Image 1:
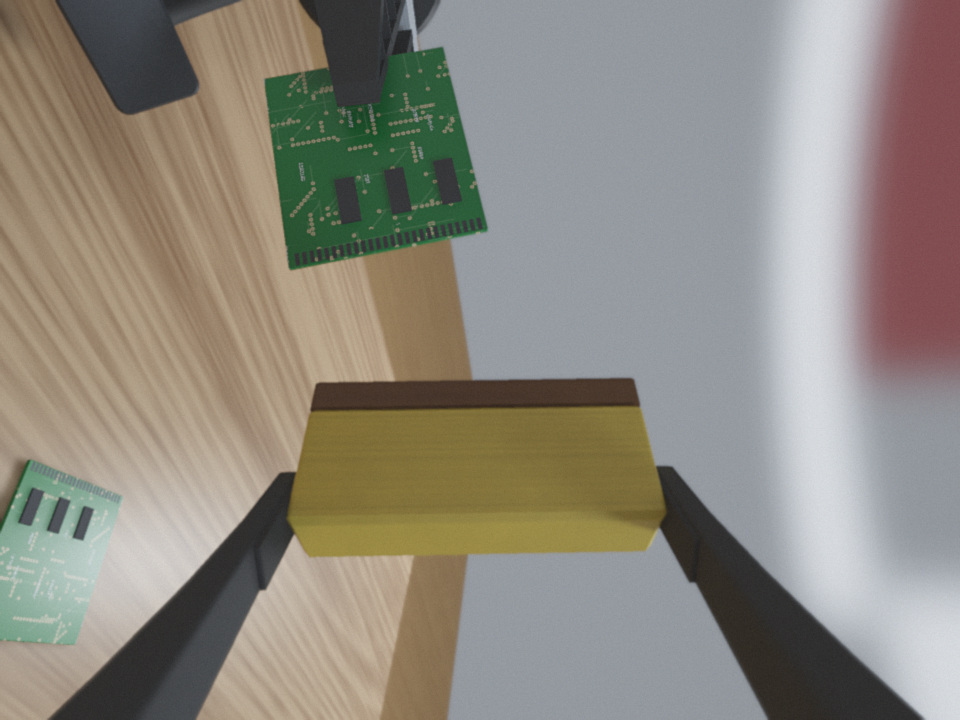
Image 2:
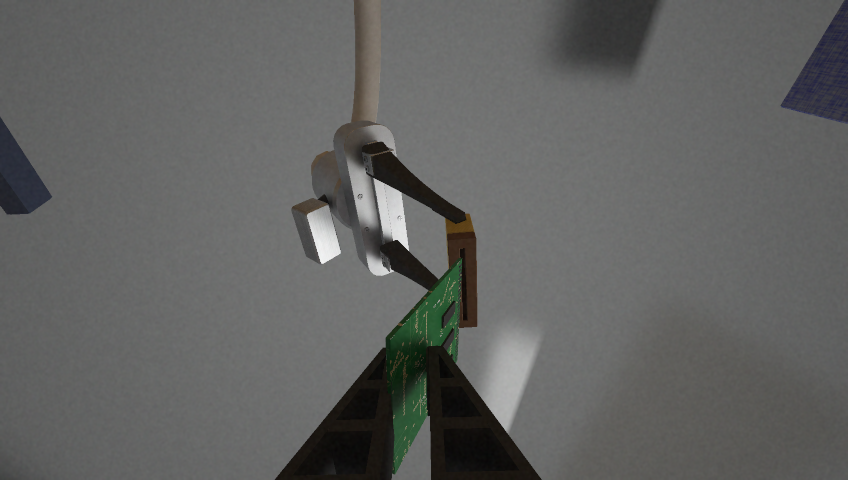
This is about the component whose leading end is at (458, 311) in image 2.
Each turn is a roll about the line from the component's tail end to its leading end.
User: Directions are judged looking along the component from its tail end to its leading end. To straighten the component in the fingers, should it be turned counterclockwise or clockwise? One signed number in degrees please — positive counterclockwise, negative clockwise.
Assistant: 2

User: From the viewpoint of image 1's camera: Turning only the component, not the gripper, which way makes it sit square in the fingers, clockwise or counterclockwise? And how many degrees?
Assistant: clockwise, 2°

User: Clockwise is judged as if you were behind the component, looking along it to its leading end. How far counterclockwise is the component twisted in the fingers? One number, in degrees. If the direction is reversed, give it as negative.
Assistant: -2

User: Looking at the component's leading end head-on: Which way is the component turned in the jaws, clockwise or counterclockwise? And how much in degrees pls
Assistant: counterclockwise, 2°
